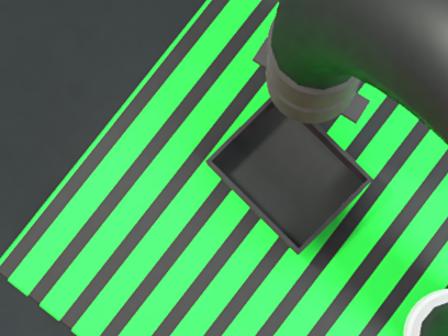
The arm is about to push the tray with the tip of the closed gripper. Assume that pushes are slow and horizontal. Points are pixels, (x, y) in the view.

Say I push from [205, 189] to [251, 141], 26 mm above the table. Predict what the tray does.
It slides, and turns clockwise by about 30° (seen from above).
